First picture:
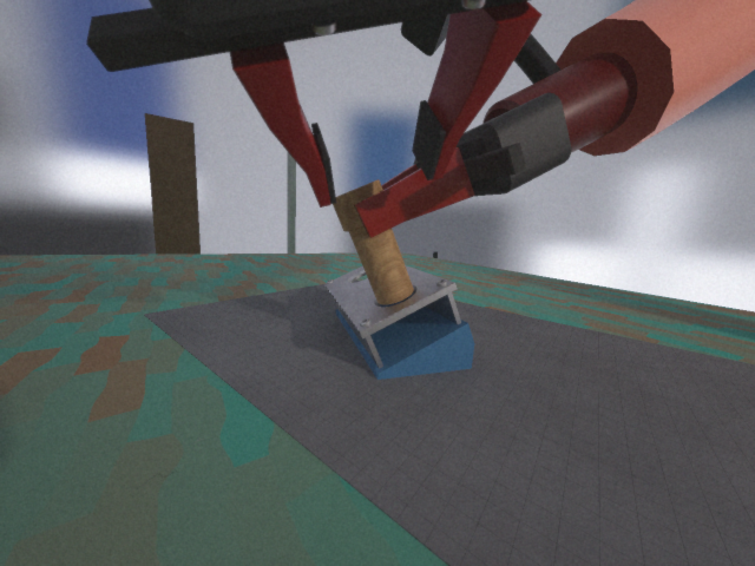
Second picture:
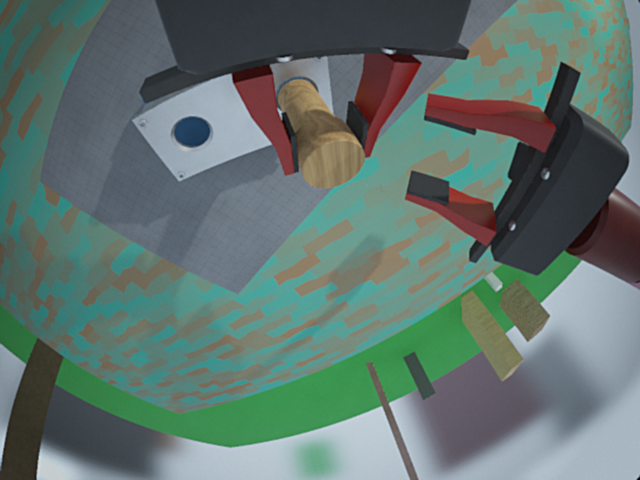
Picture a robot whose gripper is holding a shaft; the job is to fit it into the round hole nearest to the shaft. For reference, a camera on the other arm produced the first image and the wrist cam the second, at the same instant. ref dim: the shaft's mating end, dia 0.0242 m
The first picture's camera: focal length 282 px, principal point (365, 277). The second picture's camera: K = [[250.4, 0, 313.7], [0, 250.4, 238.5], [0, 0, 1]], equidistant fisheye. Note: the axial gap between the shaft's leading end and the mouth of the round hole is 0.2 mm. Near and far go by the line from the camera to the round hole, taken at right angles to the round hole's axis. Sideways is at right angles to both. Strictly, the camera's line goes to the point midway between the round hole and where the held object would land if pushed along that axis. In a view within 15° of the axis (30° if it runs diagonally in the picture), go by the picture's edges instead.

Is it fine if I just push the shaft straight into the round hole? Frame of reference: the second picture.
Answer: Yes. It's lined up and straight, so slide it straight in.
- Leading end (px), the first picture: (395, 294)
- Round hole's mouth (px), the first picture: (395, 295)
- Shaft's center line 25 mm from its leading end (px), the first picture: (381, 259)
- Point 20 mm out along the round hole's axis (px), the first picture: (384, 266)
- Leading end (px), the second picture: (296, 96)
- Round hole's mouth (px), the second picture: (296, 96)
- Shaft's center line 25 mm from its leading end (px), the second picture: (307, 115)
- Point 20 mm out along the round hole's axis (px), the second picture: (305, 111)
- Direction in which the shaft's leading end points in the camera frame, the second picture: [-0.29, -0.83, 0.47]
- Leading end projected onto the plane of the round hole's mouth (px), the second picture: (296, 96)
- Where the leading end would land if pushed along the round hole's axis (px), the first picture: (395, 295)
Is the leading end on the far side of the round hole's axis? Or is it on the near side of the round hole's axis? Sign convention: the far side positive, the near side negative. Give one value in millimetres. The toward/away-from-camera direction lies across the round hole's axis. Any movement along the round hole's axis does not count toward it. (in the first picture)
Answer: +0.1
